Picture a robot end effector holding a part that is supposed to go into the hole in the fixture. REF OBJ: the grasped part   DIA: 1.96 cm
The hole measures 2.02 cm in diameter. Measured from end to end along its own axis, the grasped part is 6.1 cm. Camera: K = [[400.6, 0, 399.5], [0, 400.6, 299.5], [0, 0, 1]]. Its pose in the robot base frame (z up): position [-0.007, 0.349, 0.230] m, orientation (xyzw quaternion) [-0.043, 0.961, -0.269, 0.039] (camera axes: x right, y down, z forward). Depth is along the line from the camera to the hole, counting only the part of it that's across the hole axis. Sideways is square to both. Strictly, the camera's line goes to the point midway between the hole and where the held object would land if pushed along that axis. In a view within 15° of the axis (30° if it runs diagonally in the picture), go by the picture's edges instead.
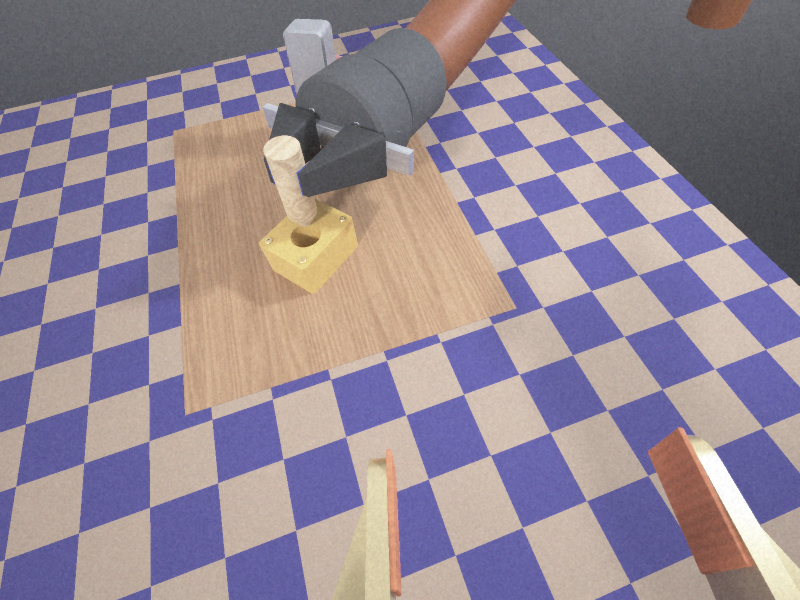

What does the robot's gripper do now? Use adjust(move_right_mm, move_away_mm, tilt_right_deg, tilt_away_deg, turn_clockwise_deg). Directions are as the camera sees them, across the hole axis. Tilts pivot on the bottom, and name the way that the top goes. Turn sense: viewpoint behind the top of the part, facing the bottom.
adjust(-2.9, -8.3, -2, 2, 0)
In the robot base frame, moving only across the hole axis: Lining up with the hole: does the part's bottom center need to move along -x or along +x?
-x
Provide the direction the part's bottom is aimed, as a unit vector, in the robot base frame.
[0.05, -0.02, -1.00]
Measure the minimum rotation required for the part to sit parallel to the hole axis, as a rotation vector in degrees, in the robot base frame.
[1, 3, 0]
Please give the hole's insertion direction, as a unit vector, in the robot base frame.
[0.00, 0.00, -1.00]
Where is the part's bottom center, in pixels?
(305, 223)
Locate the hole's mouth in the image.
(305, 235)
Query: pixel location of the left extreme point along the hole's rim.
(290, 240)
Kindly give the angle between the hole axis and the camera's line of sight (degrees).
43°
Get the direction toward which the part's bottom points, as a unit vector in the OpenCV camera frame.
[0.01, 0.50, 0.87]
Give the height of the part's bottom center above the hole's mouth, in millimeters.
2.1 mm
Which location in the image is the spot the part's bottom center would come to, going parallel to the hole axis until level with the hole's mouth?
(306, 225)
